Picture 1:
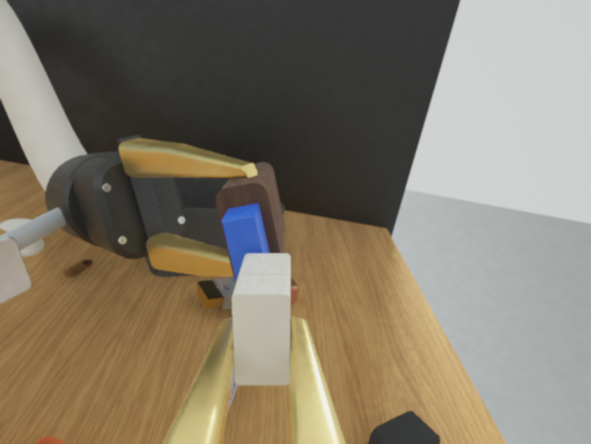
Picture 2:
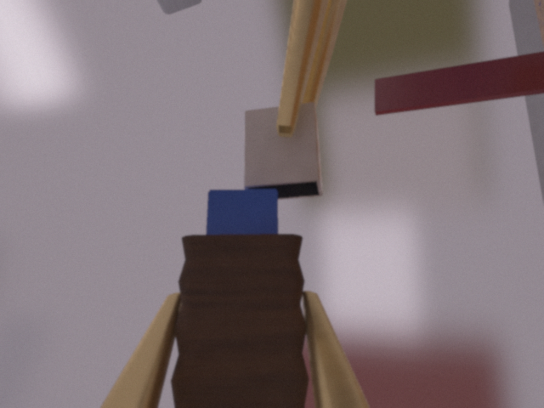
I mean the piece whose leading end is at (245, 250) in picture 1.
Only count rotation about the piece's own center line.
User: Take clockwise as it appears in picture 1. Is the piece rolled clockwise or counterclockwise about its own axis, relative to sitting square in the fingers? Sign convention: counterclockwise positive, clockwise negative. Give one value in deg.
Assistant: 0
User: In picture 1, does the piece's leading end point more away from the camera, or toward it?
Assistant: Toward
